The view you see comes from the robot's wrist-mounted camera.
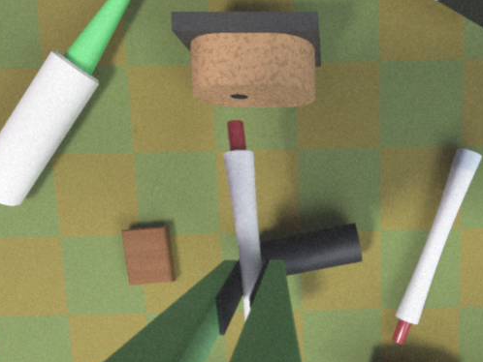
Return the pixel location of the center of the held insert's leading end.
(235, 122)
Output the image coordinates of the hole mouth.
(239, 96)
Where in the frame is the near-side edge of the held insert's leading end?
(234, 119)
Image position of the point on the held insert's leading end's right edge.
(243, 121)
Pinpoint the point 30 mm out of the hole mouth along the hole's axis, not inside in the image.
(241, 187)
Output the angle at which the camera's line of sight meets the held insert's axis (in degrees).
74 degrees
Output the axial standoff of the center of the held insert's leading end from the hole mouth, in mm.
11.5 mm
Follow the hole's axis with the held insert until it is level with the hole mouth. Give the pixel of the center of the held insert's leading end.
(233, 82)
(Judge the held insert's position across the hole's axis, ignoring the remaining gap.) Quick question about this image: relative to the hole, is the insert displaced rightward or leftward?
It's displaced leftward.
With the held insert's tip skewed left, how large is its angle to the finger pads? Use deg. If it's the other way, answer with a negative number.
+5
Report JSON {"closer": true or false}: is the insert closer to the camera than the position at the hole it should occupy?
{"closer": true}
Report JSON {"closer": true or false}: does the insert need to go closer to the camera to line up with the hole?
{"closer": false}
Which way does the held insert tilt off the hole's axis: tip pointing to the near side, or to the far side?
Far side
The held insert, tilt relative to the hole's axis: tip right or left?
Left
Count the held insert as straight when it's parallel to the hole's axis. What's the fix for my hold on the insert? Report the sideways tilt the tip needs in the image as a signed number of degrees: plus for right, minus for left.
5°
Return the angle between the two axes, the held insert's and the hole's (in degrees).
6 degrees
